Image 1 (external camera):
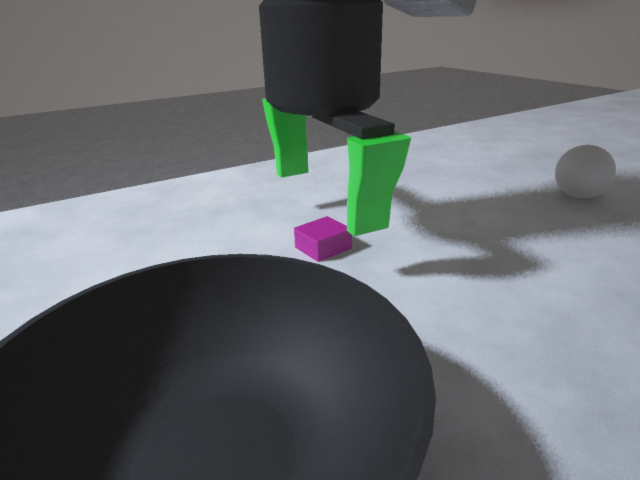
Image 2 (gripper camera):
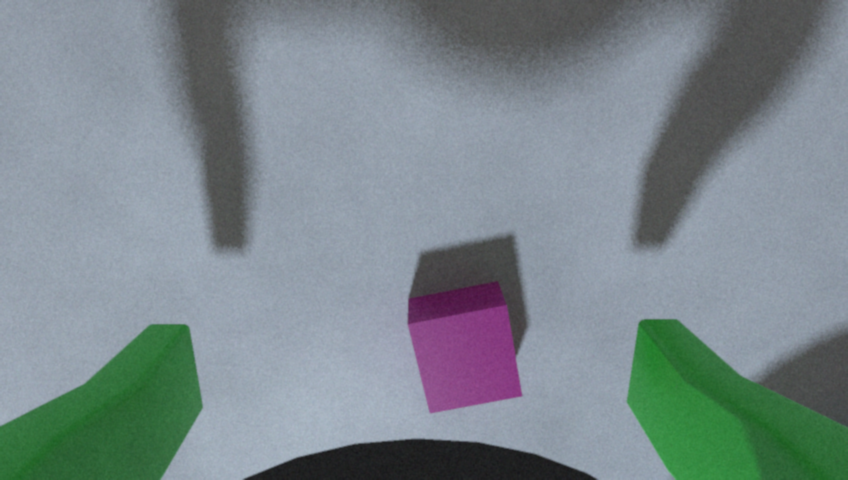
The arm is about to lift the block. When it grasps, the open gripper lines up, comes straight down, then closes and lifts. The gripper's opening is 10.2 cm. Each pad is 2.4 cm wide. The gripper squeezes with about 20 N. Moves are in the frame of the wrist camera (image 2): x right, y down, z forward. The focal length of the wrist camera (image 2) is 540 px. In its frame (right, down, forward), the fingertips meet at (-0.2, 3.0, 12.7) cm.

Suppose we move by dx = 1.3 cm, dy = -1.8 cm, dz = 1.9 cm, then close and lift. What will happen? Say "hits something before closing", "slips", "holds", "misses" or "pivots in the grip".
holds

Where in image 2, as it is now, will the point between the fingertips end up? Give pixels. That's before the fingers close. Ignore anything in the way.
(464, 282)

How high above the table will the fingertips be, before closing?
0.7 cm
